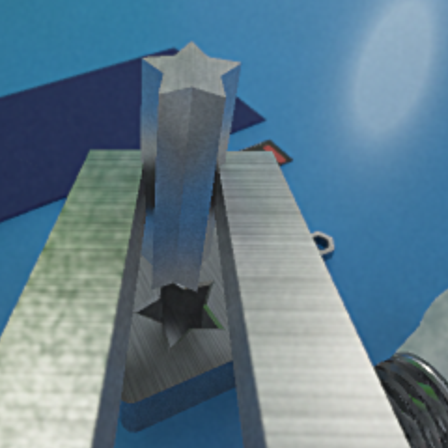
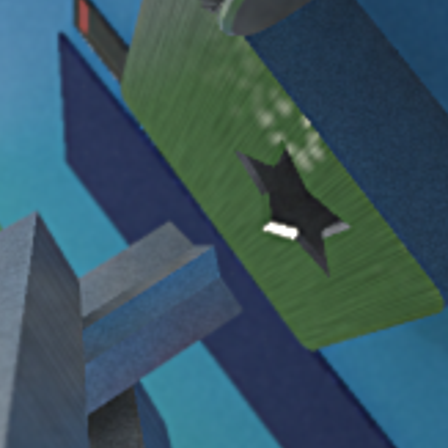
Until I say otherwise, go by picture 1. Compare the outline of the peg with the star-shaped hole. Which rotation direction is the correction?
Counterclockwise

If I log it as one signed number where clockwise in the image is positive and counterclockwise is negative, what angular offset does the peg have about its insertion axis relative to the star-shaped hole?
25°

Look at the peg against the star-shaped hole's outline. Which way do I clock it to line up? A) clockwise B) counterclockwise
B

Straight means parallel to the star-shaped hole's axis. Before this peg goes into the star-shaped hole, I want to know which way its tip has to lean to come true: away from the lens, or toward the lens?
Toward the lens

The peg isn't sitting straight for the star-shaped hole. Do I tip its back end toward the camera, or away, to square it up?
Away

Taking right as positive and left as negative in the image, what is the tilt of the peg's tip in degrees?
-3°

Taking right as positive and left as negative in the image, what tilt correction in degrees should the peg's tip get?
3°

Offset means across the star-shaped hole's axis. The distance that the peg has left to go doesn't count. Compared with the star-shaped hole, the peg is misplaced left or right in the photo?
Left

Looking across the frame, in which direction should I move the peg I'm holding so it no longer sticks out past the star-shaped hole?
To the right.

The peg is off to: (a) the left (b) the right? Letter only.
a
